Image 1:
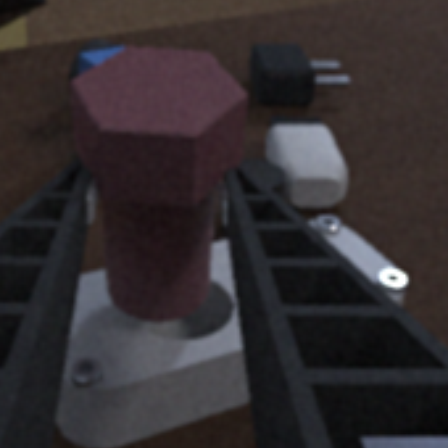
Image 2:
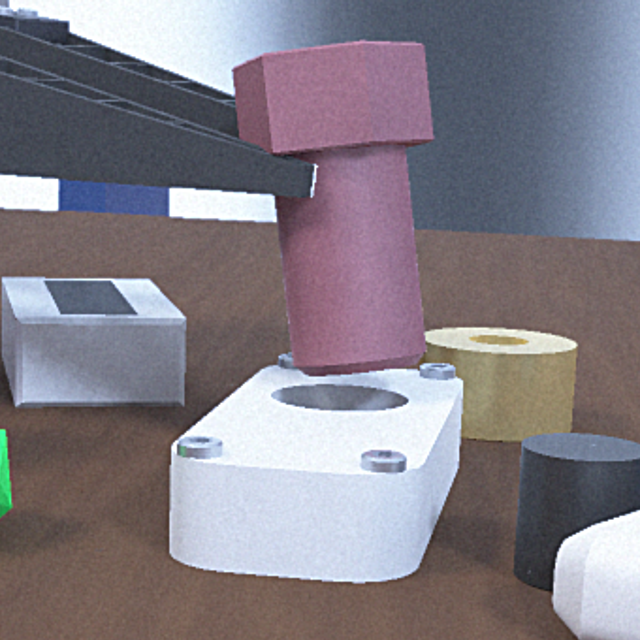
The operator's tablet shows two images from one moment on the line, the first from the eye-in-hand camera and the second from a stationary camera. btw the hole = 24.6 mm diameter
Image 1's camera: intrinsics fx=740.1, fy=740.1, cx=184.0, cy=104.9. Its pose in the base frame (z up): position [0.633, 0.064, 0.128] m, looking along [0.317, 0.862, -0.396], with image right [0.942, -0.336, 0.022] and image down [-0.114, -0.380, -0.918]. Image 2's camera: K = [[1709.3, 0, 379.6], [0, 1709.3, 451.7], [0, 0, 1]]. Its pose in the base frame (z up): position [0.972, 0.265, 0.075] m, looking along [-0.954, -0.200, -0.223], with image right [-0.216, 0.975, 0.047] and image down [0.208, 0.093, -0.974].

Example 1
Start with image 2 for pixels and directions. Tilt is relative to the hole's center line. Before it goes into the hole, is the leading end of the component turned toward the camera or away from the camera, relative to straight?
toward

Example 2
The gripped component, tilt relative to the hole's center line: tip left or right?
Right

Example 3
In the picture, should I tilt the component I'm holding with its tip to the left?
Yes

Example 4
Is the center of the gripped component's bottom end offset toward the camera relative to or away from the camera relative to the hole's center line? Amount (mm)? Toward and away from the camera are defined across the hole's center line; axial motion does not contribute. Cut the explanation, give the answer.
Away, 4.4 mm

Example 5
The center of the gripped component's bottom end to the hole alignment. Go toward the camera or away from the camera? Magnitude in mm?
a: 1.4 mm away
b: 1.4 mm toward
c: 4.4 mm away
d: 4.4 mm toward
d

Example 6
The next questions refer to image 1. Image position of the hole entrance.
[182, 304]

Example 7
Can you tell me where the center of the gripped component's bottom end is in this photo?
[158, 286]

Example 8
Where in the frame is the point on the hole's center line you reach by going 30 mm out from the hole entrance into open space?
[184, 193]

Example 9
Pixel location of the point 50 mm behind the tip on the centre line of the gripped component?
[158, 109]

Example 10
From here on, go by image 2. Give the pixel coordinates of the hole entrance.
[340, 397]

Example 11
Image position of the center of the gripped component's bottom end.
[361, 368]

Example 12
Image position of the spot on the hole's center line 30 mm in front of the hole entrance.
[347, 228]

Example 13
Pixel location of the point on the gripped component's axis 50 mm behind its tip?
[330, 86]

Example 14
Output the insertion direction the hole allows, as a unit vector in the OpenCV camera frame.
[-0.05, 0.97, 0.22]

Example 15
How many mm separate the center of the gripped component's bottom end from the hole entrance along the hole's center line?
4.5 mm

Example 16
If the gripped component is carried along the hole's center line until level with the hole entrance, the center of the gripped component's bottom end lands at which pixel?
[359, 393]

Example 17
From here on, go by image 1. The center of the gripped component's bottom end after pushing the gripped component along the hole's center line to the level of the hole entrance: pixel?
[158, 302]

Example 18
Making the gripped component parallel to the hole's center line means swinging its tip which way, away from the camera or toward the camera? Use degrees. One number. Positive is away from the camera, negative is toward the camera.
-10.6

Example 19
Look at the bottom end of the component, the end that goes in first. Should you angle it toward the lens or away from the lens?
toward

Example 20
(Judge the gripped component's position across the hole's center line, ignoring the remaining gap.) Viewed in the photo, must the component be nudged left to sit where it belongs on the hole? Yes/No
No
